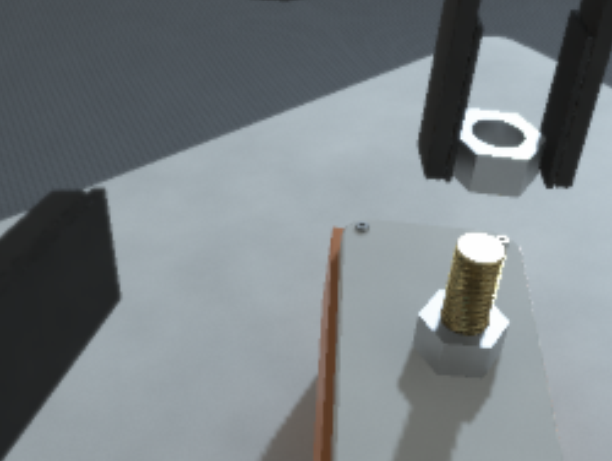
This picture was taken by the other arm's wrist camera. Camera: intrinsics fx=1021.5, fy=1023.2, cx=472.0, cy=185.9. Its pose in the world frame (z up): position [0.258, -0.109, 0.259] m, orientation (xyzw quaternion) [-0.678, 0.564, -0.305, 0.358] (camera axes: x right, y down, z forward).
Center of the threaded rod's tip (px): (481, 247)
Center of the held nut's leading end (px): (489, 171)
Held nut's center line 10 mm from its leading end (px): (498, 133)
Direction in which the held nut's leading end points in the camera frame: [-0.19, 0.82, 0.54]
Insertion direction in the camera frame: [-0.19, 0.82, 0.54]
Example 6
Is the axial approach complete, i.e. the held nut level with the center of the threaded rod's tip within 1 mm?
No
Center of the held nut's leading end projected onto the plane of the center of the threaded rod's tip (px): (475, 229)
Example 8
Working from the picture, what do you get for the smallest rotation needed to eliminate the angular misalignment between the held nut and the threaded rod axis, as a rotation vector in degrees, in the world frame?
[0, 0, 0]
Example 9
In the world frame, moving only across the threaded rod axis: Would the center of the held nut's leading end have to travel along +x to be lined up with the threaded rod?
No
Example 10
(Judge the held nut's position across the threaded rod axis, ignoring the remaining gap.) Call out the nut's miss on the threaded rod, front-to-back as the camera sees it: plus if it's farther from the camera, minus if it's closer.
+6.4 mm
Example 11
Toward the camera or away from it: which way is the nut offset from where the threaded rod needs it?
Away
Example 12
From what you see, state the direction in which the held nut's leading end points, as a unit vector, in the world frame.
[-0.05, 0.17, -0.98]
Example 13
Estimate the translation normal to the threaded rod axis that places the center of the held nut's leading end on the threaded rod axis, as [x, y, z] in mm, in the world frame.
[-6.3, -2.4, -0.1]
